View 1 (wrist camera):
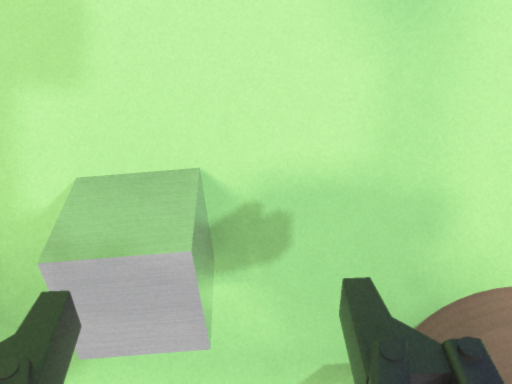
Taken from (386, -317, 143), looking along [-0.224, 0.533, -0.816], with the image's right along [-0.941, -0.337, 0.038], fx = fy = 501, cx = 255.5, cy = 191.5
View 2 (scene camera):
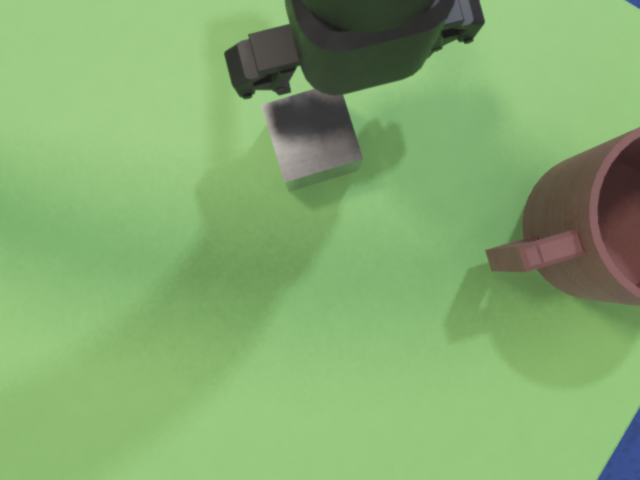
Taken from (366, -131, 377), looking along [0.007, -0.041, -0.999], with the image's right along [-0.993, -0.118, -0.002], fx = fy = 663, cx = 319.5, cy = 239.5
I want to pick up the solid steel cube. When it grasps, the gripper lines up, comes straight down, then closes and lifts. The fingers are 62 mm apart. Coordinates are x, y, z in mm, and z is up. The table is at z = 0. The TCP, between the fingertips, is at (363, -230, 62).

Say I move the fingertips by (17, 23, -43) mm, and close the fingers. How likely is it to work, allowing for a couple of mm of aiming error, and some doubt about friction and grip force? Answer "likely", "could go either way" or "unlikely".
likely

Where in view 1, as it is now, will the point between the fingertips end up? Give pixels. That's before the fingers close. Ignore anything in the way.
(142, 238)

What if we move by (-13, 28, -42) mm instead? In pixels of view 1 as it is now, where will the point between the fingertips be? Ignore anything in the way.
(225, 272)

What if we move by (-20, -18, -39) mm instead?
(298, 175)
